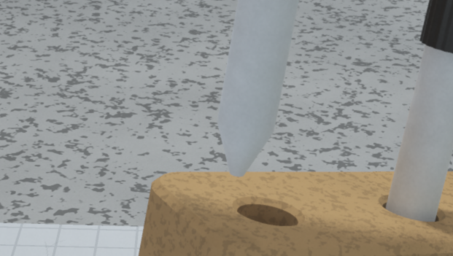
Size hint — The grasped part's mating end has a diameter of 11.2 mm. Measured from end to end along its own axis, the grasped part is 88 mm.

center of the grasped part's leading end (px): (236, 174)
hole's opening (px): (268, 210)
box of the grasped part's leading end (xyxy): [229, 171, 243, 176]
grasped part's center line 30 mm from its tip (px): (263, 25)
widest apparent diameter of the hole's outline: 62 px
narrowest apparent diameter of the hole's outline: 22 px
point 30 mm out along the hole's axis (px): (298, 71)
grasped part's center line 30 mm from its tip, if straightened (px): (267, 25)
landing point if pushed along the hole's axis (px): (227, 219)
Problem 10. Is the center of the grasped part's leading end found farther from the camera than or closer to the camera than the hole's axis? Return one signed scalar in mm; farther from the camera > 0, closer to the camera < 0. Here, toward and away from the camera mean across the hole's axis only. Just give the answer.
-10
